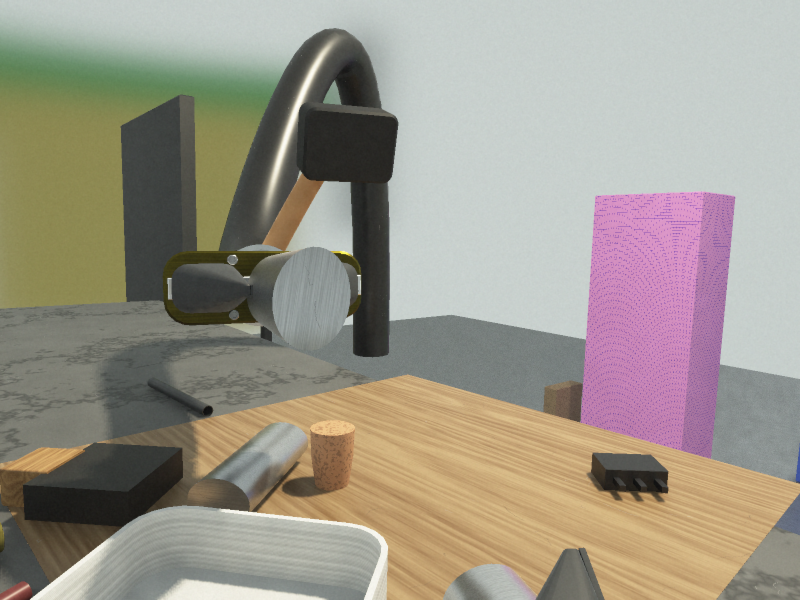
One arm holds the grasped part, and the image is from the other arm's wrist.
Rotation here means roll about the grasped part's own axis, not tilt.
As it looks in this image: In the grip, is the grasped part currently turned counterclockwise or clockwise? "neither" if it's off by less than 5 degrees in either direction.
clockwise

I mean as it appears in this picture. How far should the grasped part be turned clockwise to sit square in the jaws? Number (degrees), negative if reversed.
-10

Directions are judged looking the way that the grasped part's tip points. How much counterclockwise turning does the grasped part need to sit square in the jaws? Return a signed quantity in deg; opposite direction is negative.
-10
